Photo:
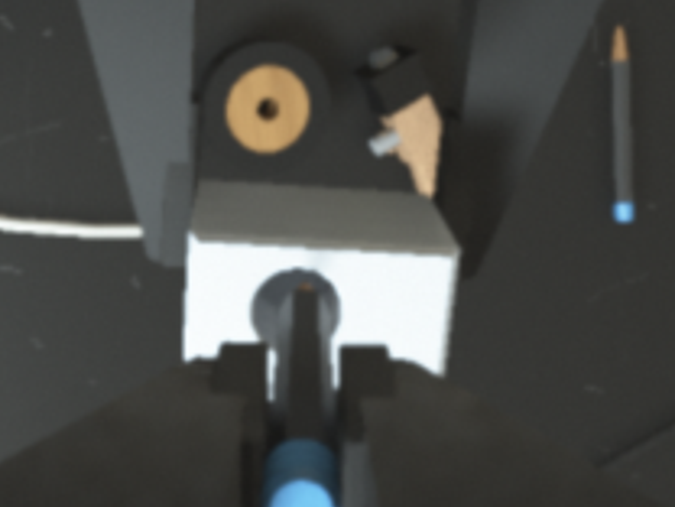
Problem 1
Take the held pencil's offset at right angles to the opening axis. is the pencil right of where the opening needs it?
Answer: yes
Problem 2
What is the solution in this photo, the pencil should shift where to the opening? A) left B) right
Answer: A
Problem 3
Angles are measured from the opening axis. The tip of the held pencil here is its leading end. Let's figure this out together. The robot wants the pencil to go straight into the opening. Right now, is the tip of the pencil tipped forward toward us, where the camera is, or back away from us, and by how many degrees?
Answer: Back away from us, 5.7 degrees.
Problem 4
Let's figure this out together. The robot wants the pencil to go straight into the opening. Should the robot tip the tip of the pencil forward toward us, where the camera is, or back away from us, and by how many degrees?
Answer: Forward toward us, 5.7 degrees.
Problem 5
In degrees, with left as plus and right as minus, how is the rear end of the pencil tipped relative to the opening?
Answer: +2.2°
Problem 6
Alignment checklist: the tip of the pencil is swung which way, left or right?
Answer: right
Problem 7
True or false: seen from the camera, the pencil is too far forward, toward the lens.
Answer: True
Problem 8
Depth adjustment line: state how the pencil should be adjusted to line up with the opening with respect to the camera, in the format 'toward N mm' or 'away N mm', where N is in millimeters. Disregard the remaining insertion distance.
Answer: away 5.2 mm
